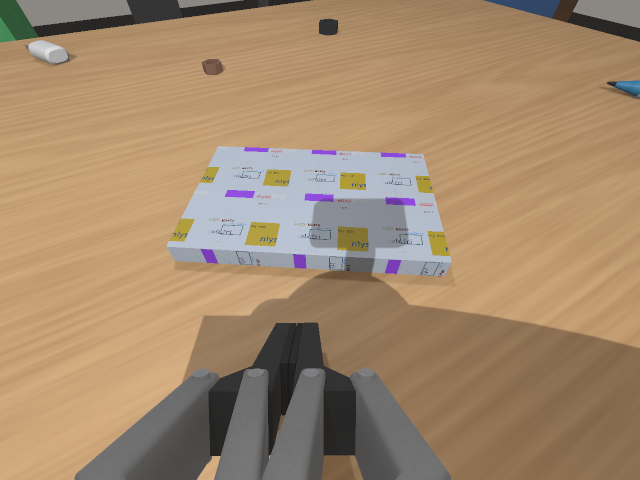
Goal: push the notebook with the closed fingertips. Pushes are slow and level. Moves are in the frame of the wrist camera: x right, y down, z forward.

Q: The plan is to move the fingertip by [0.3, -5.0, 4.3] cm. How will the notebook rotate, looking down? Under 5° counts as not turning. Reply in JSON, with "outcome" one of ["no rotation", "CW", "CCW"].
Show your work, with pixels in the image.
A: The push goes from [297, 342] to [308, 231].
In the image, it goes mostly up.
The center of mass is at [313, 201].
The push's line passes through the center of mass.
Pushing up, through the center of mass, slides it with almost no turn.
Answer: {"outcome": "no rotation"}
